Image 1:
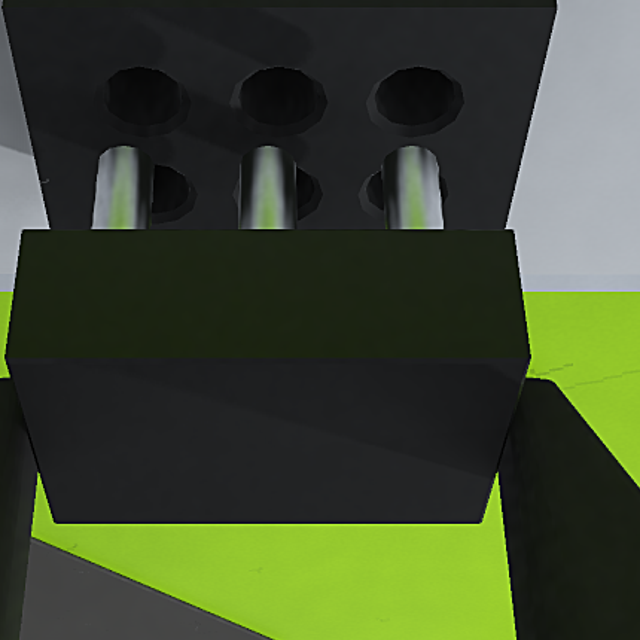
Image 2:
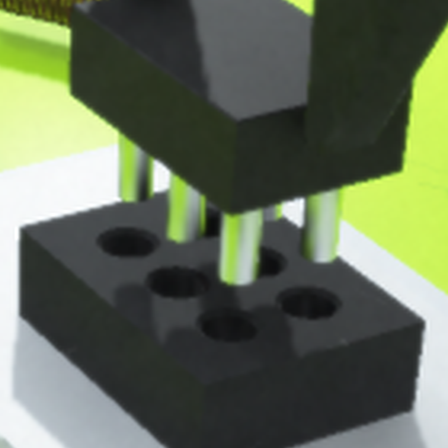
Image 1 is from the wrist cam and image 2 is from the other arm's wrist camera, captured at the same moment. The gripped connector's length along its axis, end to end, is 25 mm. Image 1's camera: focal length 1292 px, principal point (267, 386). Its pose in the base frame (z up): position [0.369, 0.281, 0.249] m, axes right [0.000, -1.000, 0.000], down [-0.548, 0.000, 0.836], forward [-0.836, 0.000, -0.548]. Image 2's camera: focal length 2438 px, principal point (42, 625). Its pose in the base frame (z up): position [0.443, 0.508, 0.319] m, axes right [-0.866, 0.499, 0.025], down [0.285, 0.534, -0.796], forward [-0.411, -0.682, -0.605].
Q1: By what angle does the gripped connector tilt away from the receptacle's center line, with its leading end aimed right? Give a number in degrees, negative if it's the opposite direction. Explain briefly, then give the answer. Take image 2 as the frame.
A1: Leading end at (224, 222)
20 mm back along its center line: (236, 75)
If it were straight, that would be at (236, 75)
The difference has a component of 0.1 px left
At about 8.24 px/mm, that's 0.1 / 8.24 = 0.0 mm
Its back end leans asin(0.0 / 20) = 0° that way
Answer: 0

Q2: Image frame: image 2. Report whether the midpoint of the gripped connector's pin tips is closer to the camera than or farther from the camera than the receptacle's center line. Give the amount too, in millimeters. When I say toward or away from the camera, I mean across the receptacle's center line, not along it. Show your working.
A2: Image 2: leading end at (224, 222), receptacle at (216, 271)
Image 1: leading end at (267, 212), receptacle at (278, 150)
Let g be the gap along the axis, d the offset away from image 2's camera, and s the offset to the right in image 2
s ≈ 0.5 mm
In image 2 it looks 6.2 mm out along the axis: 0.88 g + 0.48 d = 6.2
In image 1 it looks -1.0 mm across the axis (right is positive): 0.81 d - 0.59 s = -1.0
Solving: g = 7.5 mm, d = -0.9 mm
Answer: Closer, 0.9 mm

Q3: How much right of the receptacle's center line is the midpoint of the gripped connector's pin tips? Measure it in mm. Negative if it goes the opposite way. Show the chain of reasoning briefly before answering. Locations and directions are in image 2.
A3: Leading end at (224, 222), receptacle at (216, 271)
Gap along the axis ≈ 7.5 mm
Pushed straight in, it lands at (220, 275)
Its miss has a component of 3.8 px right
Scale that way ≈ 7.79 px/mm
Offset = 3.8 / 7.79 = 0.5 mm
Answer: +0.5

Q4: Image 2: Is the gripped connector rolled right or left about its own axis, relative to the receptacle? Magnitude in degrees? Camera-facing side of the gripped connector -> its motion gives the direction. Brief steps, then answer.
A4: Across its leading end, its midline runs from (173, 236) to (274, 209)
Matched to the receptacle, that would run from (173, 236) to (274, 209)
So it's rolled about 0°
Answer: 0°

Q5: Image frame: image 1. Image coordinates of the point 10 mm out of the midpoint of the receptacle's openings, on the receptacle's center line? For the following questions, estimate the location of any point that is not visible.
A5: (278, 234)

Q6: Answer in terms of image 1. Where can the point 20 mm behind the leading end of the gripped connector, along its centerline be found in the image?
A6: (267, 402)

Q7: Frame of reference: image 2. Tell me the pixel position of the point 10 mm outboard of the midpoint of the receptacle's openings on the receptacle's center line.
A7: (222, 201)

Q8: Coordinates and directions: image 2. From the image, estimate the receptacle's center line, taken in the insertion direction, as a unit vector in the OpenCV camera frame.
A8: [-0.03, 0.80, 0.60]

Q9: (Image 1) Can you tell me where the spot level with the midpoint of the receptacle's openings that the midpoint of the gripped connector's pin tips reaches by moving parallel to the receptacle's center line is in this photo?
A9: (267, 150)
